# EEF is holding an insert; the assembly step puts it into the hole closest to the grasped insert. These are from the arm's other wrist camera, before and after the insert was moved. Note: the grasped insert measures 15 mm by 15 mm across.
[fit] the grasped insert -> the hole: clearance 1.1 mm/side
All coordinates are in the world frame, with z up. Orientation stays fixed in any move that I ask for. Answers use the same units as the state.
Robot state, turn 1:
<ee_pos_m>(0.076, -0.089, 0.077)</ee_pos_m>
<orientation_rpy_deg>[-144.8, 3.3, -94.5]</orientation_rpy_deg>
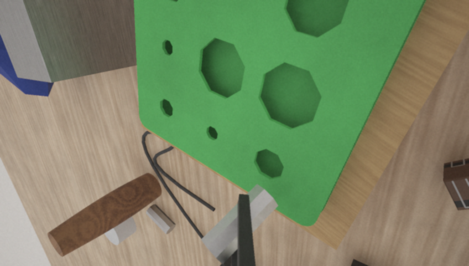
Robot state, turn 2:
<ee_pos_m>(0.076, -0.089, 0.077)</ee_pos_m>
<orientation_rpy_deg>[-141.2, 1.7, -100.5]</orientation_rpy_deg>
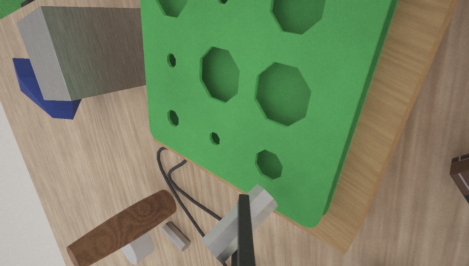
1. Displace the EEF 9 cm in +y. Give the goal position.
(0.076, 0.001, 0.077)
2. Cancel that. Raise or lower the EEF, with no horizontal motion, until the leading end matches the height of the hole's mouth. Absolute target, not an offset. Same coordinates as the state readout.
(0.076, -0.089, 0.066)
